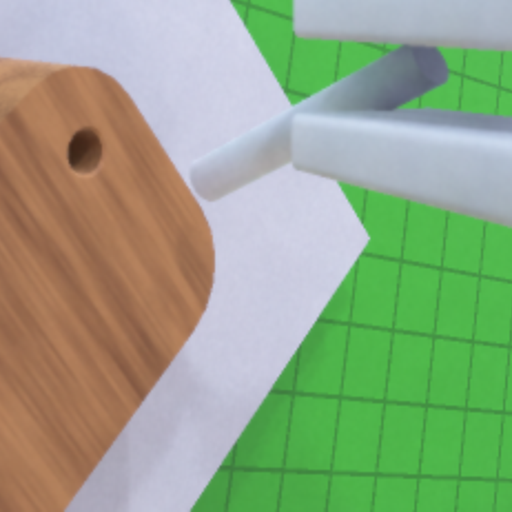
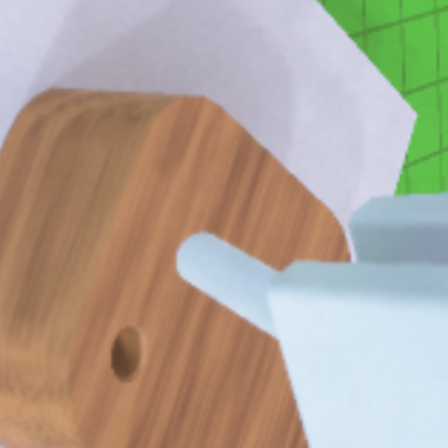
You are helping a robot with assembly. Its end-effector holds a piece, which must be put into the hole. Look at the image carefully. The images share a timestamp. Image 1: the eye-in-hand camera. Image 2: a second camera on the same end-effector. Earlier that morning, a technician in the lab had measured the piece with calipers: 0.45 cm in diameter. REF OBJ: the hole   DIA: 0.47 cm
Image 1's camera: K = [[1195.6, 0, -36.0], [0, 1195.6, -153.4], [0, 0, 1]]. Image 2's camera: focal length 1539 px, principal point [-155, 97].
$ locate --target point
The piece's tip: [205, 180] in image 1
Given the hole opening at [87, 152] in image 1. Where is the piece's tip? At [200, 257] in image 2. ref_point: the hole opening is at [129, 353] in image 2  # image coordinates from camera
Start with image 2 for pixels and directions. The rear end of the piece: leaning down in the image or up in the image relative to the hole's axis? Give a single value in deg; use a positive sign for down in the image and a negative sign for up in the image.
14
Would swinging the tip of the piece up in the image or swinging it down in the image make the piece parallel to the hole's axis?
Down
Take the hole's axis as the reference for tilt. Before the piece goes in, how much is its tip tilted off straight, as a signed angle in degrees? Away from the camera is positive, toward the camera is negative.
+25°
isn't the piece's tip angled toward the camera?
no
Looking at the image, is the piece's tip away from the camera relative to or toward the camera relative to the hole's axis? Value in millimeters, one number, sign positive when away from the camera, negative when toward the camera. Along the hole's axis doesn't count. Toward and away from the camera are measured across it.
-3
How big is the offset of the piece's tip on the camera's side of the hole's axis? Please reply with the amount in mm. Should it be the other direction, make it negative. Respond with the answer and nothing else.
3
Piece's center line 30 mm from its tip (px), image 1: [428, 61]
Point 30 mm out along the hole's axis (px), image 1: [309, 198]
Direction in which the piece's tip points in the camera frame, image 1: [-0.52, 0.54, 0.66]
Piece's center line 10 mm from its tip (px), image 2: [261, 294]
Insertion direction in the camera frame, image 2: [-0.68, -0.05, 0.73]
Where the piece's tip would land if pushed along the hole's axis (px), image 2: [124, 246]
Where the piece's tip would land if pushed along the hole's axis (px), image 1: [154, 169]
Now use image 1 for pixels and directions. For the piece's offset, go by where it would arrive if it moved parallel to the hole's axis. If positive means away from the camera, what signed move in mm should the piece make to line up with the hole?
-10 mm
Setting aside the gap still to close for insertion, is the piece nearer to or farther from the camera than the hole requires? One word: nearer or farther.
farther
